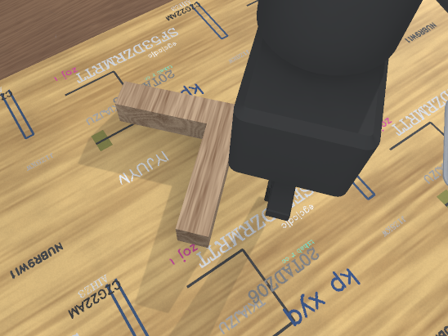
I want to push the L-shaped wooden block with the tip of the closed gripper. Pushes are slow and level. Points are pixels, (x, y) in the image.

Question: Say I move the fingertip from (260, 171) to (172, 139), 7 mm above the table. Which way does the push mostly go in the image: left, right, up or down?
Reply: left

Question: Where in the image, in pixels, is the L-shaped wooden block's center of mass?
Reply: (192, 145)

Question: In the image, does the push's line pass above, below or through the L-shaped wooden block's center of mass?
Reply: Through it

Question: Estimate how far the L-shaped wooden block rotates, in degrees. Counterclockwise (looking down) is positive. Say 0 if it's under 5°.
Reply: 0
